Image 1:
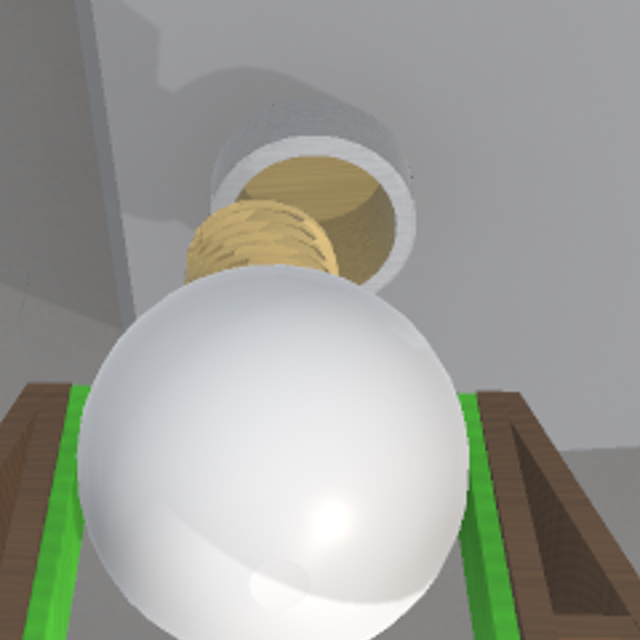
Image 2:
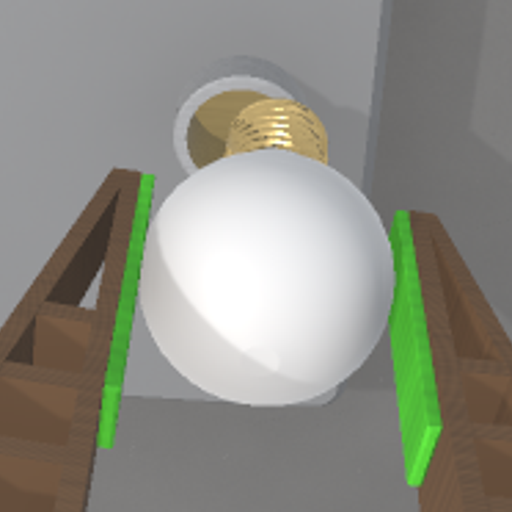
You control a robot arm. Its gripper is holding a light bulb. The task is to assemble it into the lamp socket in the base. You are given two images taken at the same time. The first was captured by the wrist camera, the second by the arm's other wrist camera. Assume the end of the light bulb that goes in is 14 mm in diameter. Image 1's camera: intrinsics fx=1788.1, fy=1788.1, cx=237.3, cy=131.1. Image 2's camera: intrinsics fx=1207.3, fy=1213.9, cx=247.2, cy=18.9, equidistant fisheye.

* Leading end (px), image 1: [260, 262]
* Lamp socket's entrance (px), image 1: [312, 228]
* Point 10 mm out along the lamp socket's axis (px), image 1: [314, 288]
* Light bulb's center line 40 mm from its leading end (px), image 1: [276, 530]
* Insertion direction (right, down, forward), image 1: [0.02, -0.47, 0.88]
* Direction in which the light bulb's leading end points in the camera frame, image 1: [-0.02, -0.41, 0.91]
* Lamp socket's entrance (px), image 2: [241, 139]
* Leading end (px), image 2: [277, 139]
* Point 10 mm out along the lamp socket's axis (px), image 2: [239, 173]
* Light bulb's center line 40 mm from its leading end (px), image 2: [262, 325]
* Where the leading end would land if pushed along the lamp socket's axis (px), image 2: [277, 131]
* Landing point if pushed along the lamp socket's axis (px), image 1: [260, 247]
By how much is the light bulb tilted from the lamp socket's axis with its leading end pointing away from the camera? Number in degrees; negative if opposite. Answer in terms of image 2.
-4
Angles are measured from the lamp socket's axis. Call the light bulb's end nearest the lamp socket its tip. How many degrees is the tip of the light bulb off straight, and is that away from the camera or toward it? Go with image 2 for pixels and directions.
4°, toward the camera
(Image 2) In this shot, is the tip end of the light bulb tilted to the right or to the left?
It's tilted to the right.
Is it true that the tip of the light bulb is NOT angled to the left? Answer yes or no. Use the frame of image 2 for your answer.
yes
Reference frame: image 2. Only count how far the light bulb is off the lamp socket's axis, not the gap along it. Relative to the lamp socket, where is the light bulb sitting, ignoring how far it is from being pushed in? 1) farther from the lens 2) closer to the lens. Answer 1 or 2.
2
